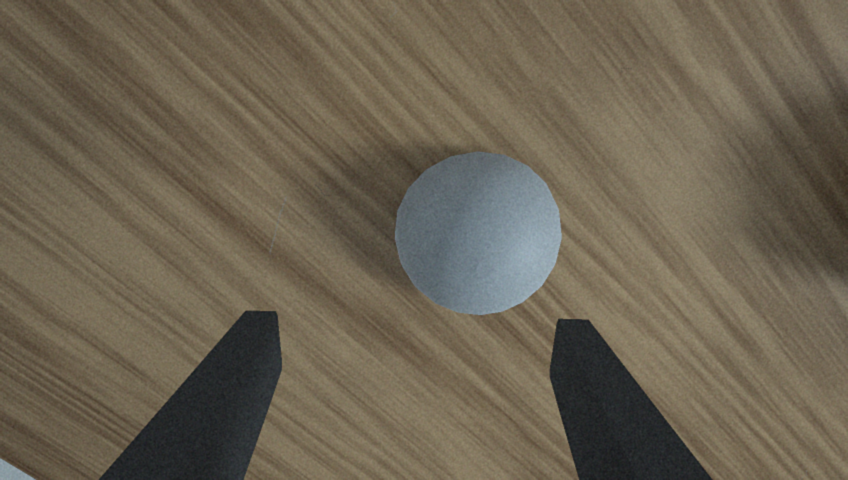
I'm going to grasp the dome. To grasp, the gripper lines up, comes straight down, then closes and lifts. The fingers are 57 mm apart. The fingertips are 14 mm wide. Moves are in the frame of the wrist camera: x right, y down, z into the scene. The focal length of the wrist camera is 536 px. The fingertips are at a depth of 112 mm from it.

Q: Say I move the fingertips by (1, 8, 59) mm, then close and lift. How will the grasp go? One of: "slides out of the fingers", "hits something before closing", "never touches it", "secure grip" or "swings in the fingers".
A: never touches it
